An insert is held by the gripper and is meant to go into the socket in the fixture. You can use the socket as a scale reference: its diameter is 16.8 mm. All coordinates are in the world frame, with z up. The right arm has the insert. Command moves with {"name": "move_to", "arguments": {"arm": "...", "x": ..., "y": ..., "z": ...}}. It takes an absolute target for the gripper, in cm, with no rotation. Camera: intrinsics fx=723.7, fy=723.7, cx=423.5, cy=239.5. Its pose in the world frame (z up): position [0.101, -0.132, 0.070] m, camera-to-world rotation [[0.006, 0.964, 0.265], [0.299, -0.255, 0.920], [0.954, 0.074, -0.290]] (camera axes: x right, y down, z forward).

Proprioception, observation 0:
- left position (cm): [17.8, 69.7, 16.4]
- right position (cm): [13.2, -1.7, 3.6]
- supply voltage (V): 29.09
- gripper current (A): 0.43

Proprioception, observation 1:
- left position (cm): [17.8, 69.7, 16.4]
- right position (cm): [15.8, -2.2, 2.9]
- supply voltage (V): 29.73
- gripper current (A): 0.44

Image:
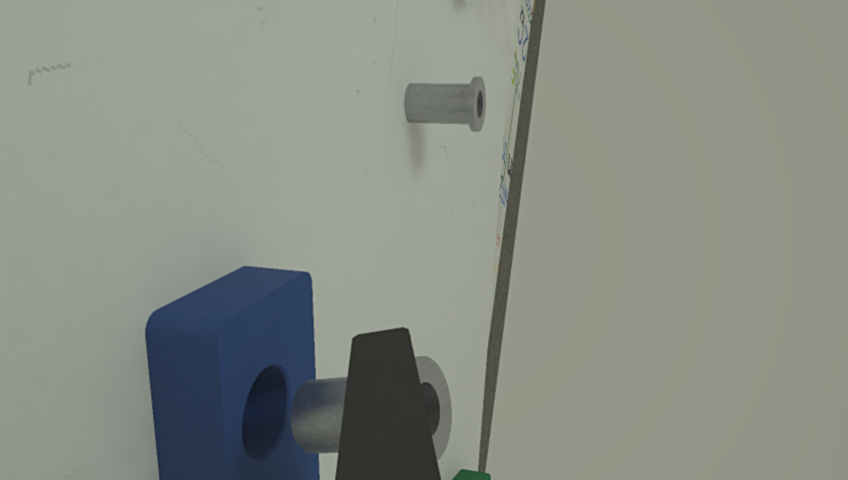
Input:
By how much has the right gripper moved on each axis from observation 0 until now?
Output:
[2.6, -0.5, -0.7]
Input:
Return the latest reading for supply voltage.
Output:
29.73 V
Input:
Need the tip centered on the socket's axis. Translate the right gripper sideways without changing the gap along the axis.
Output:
{"name": "move_to", "arguments": {"arm": "right", "x": 15.8, "y": -2.3, "z": 2.9}}
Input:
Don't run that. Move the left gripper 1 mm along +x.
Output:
{"name": "move_to", "arguments": {"arm": "left", "x": 17.9, "y": 69.7, "z": 16.4}}
